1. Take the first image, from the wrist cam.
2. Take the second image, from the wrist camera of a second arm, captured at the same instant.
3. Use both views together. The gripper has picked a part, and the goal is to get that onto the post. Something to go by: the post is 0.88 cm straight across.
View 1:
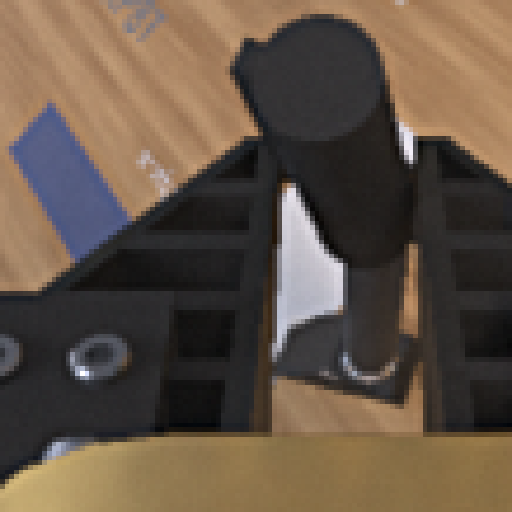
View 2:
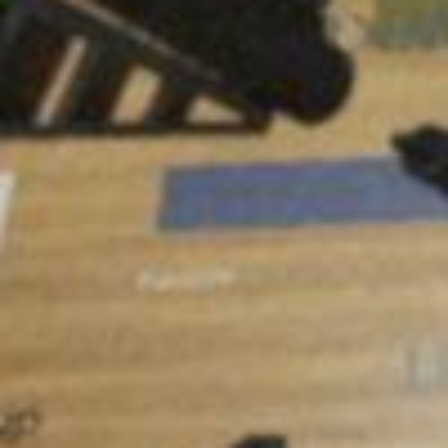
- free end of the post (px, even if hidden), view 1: (382, 159)
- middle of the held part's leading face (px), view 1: (366, 217)
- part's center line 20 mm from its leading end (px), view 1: (345, 158)
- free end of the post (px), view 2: (397, 141)
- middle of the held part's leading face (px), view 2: (321, 86)
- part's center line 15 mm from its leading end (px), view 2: (247, 40)
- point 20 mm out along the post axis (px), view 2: (293, 100)
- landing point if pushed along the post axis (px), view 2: (359, 102)
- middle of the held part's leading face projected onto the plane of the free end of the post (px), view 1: (366, 237)
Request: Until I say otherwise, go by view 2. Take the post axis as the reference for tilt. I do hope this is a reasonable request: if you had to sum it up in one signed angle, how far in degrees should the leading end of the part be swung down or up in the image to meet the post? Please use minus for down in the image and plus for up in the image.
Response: +6.6°
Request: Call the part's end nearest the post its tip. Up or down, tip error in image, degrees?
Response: Down 6.6°
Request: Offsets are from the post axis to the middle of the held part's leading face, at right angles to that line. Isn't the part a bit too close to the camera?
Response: No
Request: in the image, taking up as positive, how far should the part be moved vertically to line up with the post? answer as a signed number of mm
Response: -2.8 mm
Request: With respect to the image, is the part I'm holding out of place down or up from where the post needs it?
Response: up
